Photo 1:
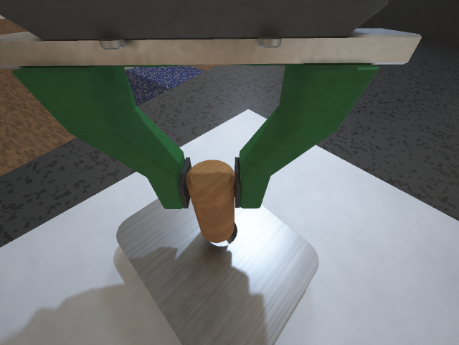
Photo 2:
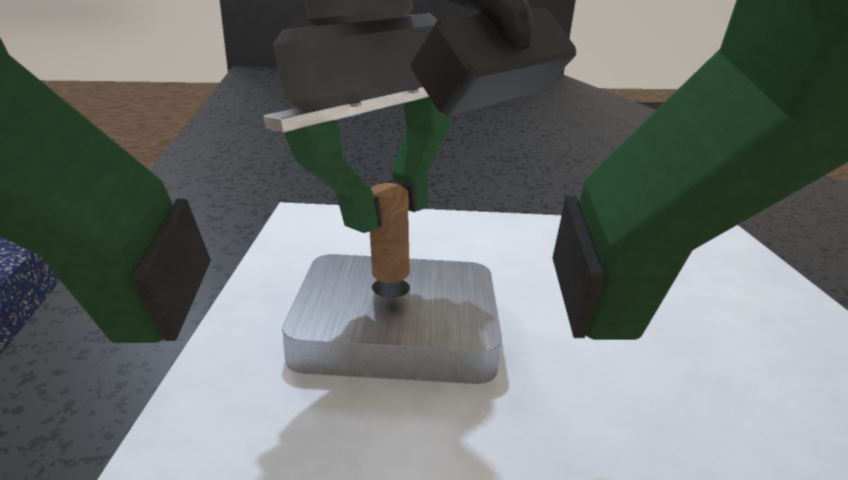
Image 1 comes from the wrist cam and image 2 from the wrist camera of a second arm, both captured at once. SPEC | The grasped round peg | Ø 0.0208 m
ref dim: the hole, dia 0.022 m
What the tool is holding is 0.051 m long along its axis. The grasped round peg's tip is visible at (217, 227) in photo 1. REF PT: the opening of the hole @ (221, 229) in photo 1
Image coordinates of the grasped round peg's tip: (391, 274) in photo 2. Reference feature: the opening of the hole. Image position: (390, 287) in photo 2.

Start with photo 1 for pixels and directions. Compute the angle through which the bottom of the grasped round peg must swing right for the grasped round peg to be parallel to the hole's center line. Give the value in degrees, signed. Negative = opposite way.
-4

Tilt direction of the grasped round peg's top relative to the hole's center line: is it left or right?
Left

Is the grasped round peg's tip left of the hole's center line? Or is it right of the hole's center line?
Left

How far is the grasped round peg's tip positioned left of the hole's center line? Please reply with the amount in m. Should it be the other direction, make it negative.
+0.003

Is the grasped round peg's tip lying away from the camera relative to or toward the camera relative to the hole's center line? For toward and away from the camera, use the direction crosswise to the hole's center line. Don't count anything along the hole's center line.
Toward

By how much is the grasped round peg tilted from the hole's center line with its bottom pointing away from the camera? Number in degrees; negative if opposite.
0

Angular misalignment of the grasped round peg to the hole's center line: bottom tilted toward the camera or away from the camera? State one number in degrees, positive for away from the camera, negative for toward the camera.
0

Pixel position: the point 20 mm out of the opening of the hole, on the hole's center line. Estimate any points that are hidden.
(222, 215)

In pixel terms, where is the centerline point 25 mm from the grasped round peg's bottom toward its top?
(214, 206)

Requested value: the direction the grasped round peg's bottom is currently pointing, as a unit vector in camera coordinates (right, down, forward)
[0.01, 0.65, 0.76]

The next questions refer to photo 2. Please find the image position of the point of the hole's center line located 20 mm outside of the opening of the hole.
(391, 256)

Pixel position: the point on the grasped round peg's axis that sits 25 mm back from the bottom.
(389, 235)

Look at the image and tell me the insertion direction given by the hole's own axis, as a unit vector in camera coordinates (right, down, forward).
[-0.05, 0.89, 0.44]

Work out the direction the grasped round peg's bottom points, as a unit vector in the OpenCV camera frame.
[0.01, 0.87, 0.49]

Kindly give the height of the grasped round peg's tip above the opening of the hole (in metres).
0.010

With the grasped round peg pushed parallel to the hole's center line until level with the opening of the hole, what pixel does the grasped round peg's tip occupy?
(390, 291)

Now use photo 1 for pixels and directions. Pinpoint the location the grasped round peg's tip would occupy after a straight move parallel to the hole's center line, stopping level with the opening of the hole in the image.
(217, 234)

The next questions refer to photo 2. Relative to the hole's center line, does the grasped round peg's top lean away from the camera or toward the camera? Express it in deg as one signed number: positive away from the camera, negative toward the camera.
-3

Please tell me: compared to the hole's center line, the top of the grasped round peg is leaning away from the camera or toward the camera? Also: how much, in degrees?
3° toward
